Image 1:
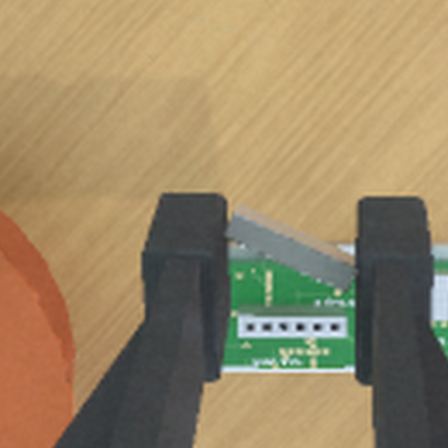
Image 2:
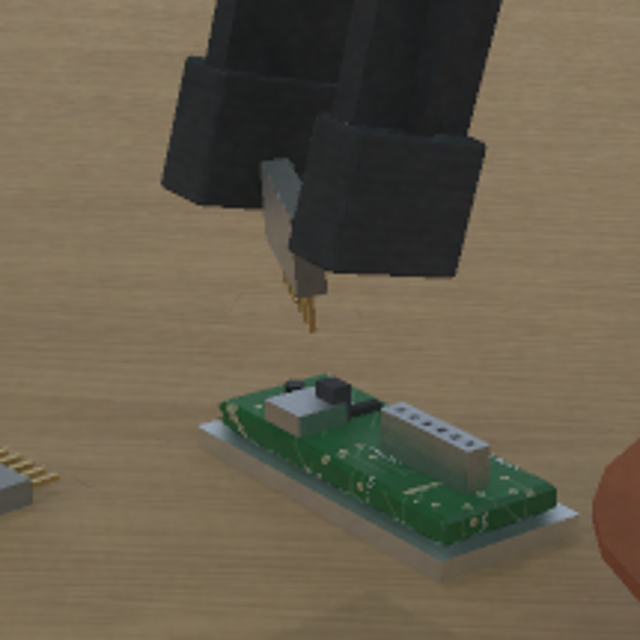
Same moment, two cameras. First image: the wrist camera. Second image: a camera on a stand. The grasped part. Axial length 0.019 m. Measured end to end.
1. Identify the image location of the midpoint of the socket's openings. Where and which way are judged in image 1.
x=292, y=327

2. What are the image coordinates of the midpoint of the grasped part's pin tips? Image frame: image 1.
x=294, y=235

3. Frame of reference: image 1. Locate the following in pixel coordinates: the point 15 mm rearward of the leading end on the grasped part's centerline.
x=291, y=248

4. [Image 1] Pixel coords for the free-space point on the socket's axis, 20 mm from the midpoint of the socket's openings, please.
x=293, y=363

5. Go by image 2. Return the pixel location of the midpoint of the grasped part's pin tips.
x=299, y=306

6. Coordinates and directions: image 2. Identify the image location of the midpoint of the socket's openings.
x=434, y=426

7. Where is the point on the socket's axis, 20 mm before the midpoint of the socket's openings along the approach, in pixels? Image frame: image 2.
x=437, y=309

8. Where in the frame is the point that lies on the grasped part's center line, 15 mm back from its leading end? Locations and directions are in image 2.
x=291, y=213

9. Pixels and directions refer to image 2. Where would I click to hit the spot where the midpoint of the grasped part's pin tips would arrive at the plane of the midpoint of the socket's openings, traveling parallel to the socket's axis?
x=299, y=465

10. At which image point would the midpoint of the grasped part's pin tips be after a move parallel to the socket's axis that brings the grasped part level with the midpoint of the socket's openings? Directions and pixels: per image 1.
x=293, y=201

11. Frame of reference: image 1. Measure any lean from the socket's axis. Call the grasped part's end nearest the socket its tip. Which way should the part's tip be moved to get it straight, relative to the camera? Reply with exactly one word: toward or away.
toward

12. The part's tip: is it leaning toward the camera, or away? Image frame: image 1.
away

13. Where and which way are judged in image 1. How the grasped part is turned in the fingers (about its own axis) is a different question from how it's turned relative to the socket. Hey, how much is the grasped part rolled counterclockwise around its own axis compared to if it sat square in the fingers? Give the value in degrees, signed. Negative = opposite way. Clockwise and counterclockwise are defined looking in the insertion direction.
-24

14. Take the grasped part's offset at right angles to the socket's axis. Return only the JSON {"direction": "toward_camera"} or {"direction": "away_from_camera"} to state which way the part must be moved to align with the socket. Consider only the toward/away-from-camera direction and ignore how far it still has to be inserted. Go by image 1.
{"direction": "away_from_camera"}

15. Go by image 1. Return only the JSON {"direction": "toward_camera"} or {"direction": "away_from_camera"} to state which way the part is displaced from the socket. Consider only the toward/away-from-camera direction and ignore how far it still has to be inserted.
{"direction": "toward_camera"}

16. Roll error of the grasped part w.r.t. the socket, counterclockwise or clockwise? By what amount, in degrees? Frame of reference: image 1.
clockwise, 24 deg
